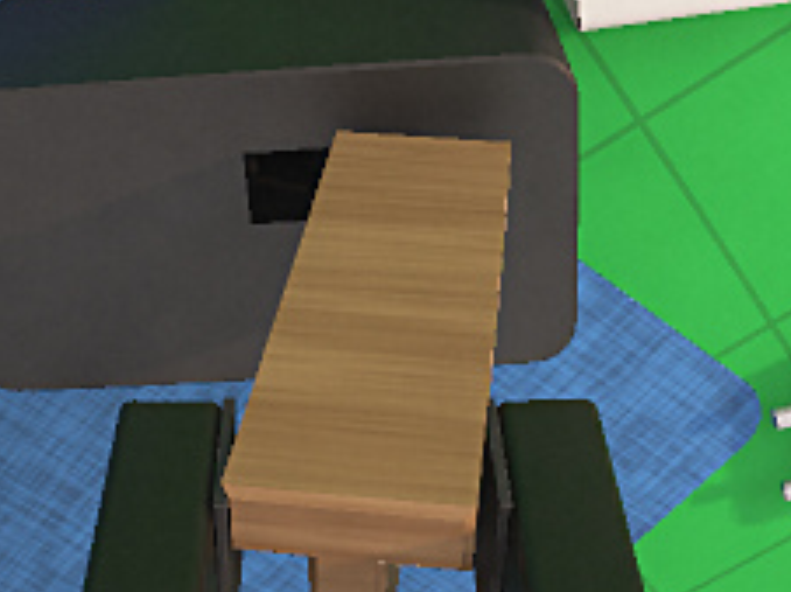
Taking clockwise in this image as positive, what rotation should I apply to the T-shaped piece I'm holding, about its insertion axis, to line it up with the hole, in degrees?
-4°
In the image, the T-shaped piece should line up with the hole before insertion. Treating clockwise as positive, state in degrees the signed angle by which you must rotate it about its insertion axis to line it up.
-4°
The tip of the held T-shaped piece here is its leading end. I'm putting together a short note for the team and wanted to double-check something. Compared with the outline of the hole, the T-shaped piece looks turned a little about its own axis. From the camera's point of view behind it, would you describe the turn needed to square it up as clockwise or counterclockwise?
Counterclockwise
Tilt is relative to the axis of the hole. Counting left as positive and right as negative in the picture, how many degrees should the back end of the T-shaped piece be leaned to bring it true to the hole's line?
-9°
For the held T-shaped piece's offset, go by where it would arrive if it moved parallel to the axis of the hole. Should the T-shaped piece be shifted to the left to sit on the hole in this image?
Yes
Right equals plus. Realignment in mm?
-11 mm
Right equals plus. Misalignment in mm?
11 mm
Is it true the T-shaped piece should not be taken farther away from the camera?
No
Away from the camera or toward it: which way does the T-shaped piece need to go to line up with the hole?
away
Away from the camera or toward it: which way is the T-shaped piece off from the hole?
toward
